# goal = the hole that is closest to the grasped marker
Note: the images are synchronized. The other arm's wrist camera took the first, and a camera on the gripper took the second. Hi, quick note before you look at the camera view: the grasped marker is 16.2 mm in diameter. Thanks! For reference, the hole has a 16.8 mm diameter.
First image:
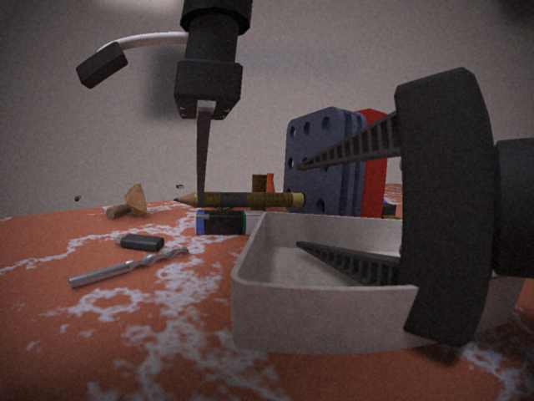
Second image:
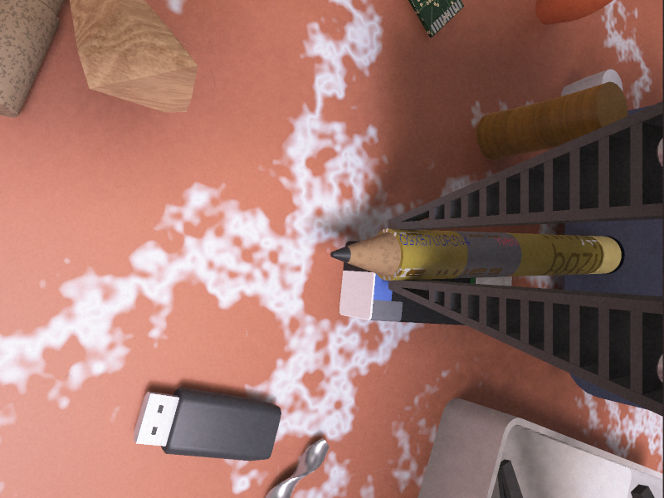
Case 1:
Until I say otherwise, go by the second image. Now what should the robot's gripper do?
It's lined up and straight, so push it straight in.
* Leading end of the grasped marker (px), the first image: (301, 200)
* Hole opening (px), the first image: (302, 199)
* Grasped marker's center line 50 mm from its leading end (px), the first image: (259, 199)
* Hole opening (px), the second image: (605, 254)
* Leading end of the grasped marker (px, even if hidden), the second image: (604, 254)
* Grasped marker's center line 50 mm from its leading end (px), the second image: (530, 254)
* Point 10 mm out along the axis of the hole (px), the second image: (592, 255)
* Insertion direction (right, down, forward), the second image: [0.84, 0.00, 0.54]
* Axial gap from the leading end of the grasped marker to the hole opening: 1.1 mm
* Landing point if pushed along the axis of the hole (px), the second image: (605, 254)
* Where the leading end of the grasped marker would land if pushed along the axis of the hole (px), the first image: (302, 200)

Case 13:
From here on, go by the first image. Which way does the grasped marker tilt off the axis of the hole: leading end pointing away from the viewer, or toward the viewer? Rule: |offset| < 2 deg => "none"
none
